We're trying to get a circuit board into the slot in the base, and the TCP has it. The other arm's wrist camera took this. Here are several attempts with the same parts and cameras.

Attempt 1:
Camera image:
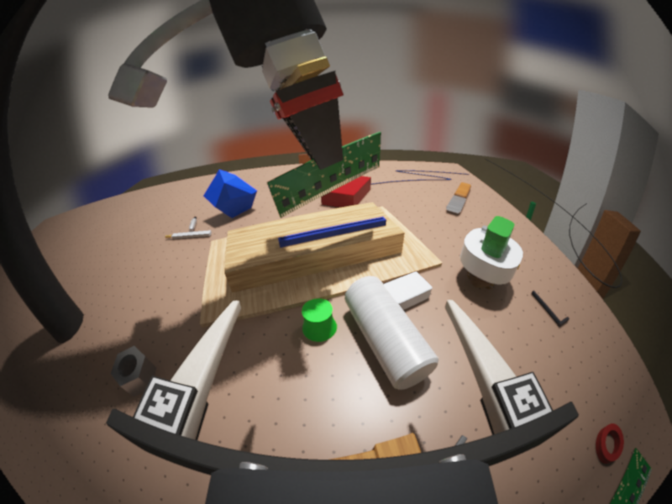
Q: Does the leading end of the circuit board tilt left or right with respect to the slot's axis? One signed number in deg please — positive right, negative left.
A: +3
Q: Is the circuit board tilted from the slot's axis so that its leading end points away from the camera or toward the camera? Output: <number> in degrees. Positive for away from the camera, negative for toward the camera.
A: +21
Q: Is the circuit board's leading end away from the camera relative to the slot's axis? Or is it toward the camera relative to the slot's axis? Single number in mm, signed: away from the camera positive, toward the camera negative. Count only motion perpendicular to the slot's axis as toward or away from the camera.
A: -5.2
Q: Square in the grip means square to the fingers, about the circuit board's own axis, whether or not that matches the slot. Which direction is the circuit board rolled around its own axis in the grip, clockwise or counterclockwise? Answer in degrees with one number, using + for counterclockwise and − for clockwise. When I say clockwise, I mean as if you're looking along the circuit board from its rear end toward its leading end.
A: +12
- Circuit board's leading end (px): [333, 189]
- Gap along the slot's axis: 39.5 mm

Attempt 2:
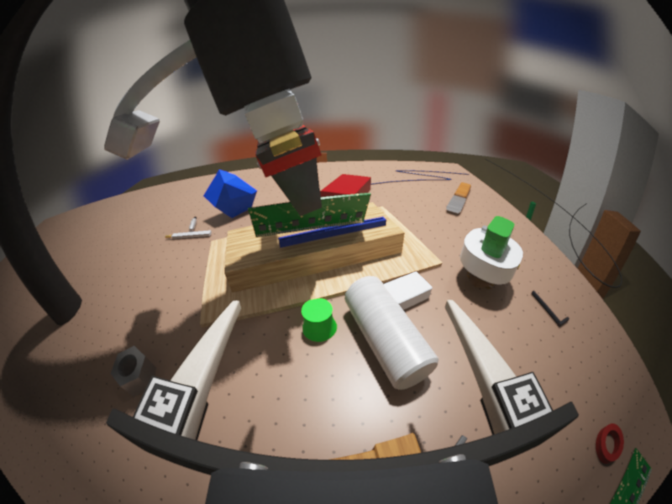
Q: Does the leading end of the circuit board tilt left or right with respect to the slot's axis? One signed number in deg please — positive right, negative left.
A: -5
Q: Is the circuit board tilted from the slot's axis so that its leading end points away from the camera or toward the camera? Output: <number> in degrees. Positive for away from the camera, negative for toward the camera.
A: +21
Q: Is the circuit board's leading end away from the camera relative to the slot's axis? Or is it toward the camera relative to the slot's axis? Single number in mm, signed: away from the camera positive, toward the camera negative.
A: -5.8
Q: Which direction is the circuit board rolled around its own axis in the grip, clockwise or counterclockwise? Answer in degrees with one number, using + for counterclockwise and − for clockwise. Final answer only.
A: -1
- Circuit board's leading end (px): [310, 229]
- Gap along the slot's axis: 3.8 mm

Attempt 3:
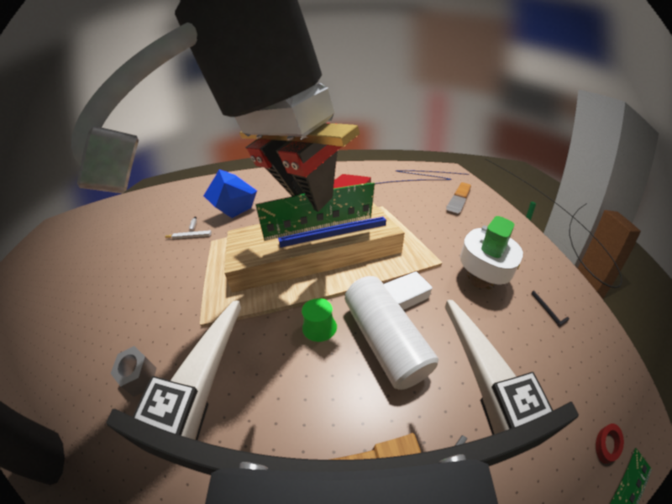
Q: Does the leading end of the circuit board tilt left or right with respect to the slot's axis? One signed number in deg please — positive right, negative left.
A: -2
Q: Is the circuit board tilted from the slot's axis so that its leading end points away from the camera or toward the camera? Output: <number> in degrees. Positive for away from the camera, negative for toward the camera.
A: +8
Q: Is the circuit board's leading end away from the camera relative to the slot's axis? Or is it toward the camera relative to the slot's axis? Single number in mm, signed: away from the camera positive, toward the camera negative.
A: -9.5
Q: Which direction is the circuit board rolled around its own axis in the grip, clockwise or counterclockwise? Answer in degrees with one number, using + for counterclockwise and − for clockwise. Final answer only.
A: -31
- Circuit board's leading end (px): [319, 228]
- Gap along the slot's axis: 5.6 mm
